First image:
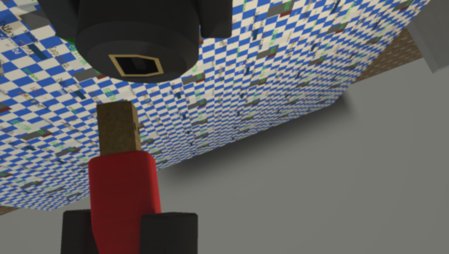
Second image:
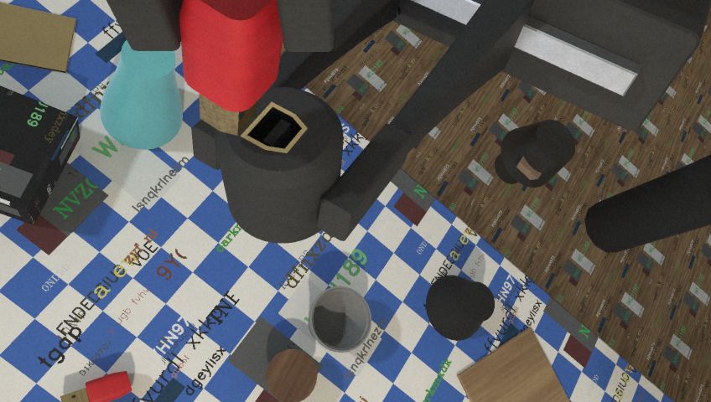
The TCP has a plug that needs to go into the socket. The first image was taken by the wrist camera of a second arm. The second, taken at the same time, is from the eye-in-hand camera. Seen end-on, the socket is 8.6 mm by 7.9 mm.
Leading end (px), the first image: (118, 107)
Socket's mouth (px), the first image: (138, 65)
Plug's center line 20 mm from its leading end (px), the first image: (126, 195)
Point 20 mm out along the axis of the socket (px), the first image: (131, 157)
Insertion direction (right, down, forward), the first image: [0.00, -0.96, 0.28]
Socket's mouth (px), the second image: (276, 129)
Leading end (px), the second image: (230, 115)
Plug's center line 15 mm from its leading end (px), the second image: (232, 63)
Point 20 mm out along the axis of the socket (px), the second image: (271, 56)
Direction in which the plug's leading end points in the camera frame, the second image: [-0.20, 0.43, 0.88]
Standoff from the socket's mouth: 7.1 mm
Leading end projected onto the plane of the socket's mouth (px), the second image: (234, 138)
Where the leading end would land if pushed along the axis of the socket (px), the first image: (120, 77)
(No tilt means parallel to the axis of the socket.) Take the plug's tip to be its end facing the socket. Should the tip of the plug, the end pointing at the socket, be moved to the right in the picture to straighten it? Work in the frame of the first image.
Yes
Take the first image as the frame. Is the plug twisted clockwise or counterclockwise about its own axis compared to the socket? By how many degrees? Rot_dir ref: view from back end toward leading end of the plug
0°
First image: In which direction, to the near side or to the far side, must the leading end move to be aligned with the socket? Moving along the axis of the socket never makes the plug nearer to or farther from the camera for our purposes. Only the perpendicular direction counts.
Near side
